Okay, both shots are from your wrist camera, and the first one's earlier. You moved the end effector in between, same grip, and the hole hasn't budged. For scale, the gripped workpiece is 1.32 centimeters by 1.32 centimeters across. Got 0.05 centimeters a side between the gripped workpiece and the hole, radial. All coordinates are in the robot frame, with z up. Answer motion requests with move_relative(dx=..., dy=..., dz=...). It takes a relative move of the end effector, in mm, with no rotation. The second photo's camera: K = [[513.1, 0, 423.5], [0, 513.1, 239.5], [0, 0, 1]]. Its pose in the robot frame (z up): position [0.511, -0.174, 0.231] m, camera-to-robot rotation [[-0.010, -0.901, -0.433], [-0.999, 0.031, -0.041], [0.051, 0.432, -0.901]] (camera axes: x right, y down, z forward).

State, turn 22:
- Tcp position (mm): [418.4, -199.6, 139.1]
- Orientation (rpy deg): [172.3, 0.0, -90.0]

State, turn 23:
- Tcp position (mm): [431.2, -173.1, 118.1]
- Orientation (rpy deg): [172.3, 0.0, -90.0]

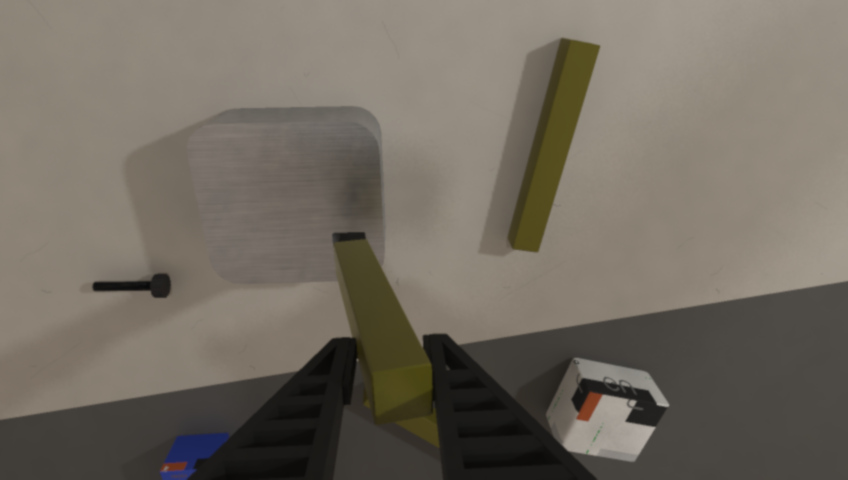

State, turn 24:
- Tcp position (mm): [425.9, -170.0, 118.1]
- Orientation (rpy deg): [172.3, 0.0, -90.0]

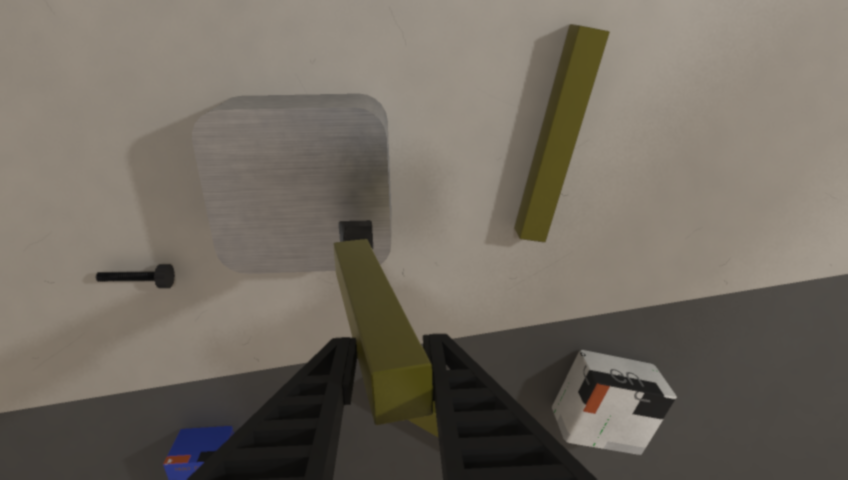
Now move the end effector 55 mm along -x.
move_relative(dx=-55.0, dy=0.0, dz=0.0)
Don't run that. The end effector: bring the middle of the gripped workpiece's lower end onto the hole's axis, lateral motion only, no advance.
move_relative(dx=-1.5, dy=-0.1, dz=0.0)
